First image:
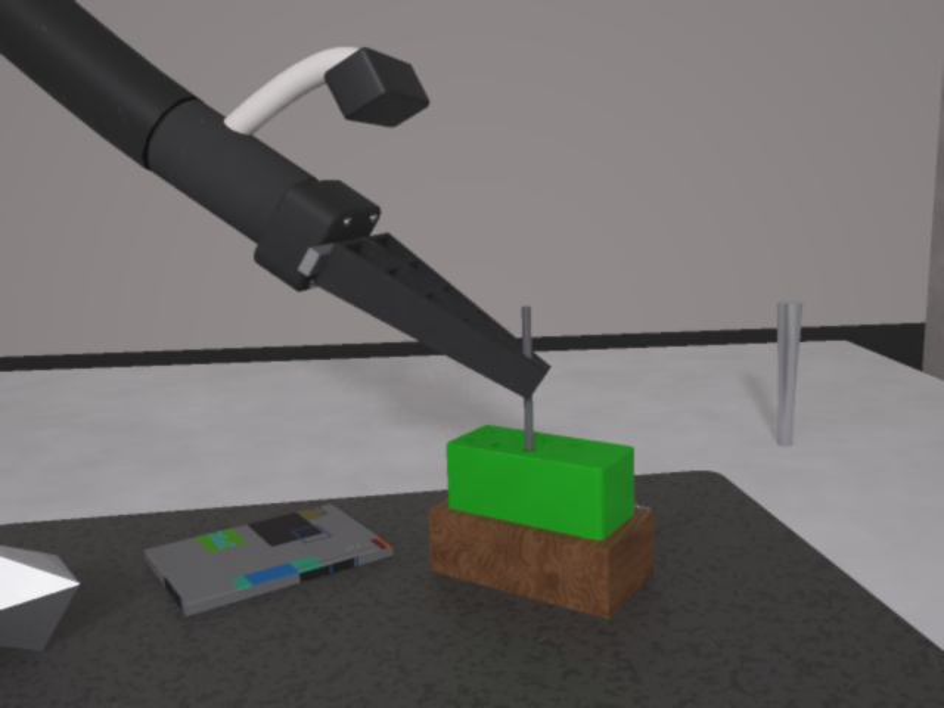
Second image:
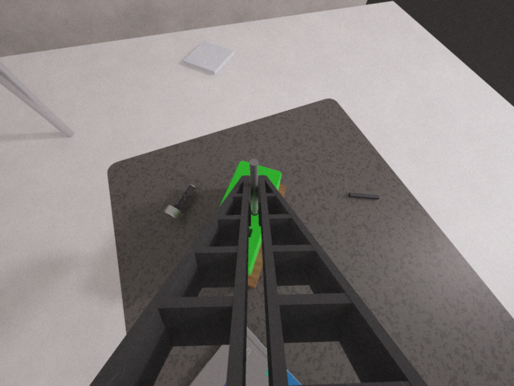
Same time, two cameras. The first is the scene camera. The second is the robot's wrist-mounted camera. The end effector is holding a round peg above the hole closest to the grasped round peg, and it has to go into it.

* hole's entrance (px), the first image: (529, 449)
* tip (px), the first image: (529, 449)
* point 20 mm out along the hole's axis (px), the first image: (528, 409)
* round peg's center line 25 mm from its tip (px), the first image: (528, 399)
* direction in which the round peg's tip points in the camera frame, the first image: [0.04, 0.98, 0.19]
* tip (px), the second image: (254, 212)
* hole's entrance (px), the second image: (254, 212)
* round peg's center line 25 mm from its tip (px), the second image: (254, 199)
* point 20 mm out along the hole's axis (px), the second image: (254, 201)
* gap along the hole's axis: 0.0002 m
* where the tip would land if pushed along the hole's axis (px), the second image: (254, 212)
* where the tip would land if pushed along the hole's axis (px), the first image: (529, 449)

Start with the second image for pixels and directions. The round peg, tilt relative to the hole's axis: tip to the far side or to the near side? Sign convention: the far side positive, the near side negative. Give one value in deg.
0

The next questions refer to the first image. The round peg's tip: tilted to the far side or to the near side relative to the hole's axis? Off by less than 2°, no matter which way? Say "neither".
neither
